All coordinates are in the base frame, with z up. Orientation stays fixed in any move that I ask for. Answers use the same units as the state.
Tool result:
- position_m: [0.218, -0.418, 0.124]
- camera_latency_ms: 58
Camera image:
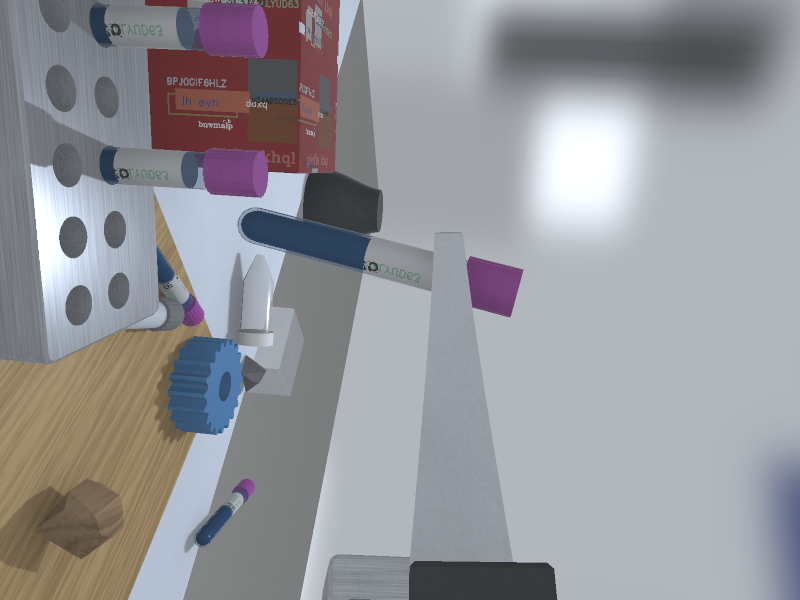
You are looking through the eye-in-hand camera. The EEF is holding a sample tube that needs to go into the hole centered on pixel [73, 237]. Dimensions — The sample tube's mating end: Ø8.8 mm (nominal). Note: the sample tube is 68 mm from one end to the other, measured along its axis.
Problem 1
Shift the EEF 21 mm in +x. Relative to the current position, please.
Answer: [0.021, 0.000, 0.000]
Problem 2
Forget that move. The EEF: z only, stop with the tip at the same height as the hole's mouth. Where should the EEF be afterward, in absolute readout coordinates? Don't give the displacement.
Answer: [0.218, -0.418, 0.091]
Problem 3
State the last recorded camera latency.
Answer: 58 ms
